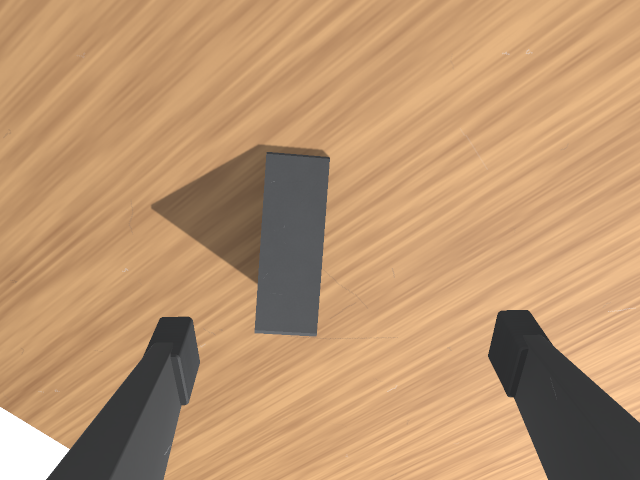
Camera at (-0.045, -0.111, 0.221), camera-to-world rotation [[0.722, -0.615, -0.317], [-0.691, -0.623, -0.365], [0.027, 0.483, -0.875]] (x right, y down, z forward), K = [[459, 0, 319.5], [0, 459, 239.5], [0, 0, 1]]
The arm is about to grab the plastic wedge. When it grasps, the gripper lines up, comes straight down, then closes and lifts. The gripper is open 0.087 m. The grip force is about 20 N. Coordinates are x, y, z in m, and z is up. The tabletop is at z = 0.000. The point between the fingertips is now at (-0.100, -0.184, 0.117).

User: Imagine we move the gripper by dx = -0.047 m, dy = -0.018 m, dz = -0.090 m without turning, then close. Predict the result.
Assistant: It's held firmly, and lifts cleanly.
